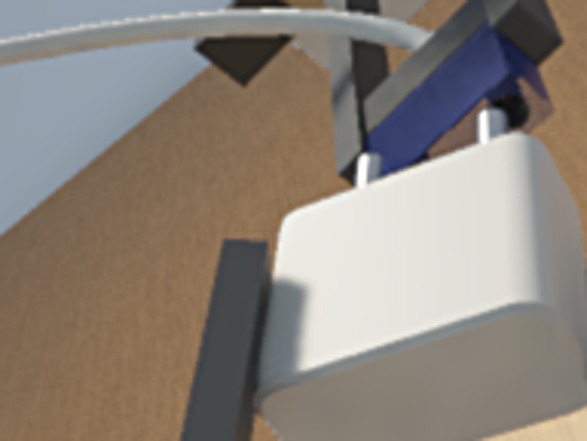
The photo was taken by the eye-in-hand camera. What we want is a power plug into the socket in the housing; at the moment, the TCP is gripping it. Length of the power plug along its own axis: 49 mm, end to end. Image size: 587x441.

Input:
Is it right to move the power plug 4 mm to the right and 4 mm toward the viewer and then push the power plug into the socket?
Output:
Not yet. That move goes the wrong way. Tilt the power plug's back end 8° to the right and 6° toward the viewer, pivoting on its tip. Twist it 20° anticlockwise, as seen from its back end. Move the power plug 4 mm to the right and 4 mm away from the viewer. Then push it straight in.

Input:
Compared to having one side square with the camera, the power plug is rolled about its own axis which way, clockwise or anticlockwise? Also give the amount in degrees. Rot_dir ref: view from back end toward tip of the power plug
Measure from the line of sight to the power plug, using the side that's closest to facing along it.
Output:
Anticlockwise, 26°

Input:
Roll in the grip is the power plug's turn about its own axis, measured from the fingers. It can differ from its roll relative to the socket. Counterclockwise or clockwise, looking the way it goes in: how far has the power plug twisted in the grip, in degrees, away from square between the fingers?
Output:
counterclockwise, 26 degrees

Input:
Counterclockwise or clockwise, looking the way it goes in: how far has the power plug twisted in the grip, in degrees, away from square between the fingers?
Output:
counterclockwise, 26 degrees
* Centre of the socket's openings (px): [463, 155]
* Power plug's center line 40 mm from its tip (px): [426, 345]
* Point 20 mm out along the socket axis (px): [481, 231]
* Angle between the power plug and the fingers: 0°
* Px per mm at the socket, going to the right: 6.8
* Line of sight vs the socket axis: 32°
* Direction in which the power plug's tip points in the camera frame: [0.00, -0.64, 0.77]
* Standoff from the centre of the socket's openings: 2 mm
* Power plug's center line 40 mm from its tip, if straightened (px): [465, 313]
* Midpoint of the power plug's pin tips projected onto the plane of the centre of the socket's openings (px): [430, 135]
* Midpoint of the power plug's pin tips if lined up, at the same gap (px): [464, 162]
